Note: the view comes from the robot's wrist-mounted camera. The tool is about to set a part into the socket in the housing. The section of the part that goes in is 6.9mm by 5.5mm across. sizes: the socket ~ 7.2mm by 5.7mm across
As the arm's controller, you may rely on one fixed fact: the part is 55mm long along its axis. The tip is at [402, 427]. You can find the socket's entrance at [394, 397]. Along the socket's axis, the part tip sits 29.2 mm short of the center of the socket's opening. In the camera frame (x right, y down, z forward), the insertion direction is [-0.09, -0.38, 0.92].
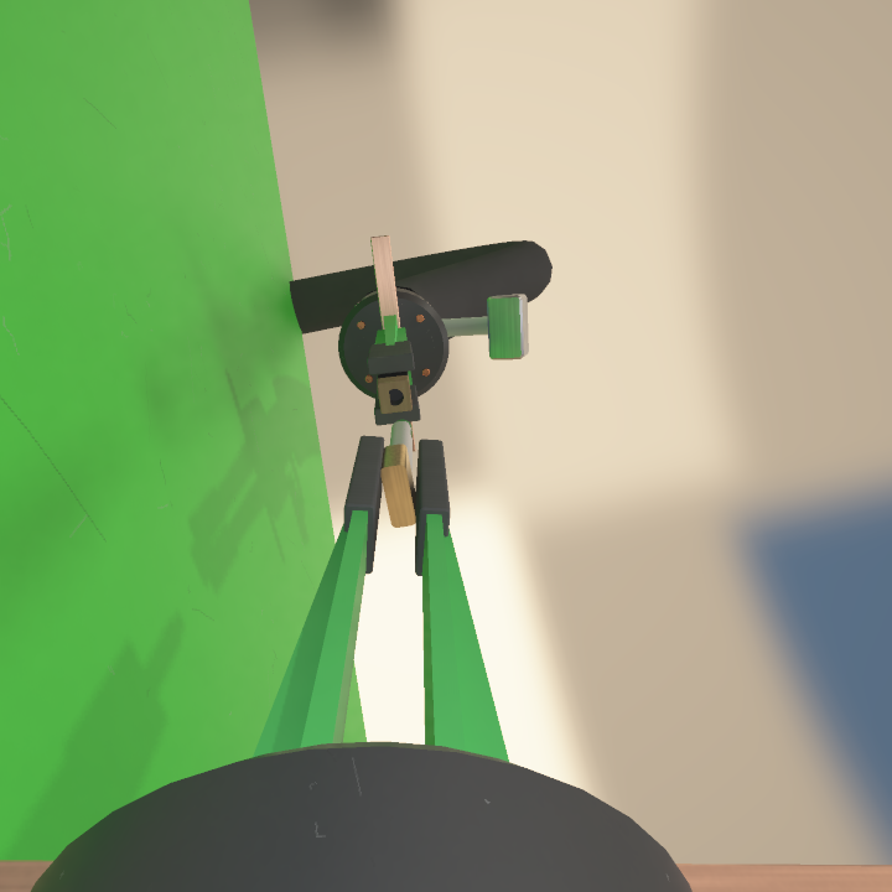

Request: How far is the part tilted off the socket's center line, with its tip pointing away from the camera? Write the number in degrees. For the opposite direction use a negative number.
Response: -0.2
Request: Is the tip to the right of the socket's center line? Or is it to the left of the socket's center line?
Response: Right
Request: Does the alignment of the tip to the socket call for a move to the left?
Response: Yes
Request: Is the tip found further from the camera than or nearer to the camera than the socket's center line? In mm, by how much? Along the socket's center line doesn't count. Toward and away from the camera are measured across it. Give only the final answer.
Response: 3 mm further
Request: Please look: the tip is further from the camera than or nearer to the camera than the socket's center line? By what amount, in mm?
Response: 3 mm further
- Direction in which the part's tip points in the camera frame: [-0.05, -0.38, 0.92]
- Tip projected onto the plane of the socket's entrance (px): [400, 403]
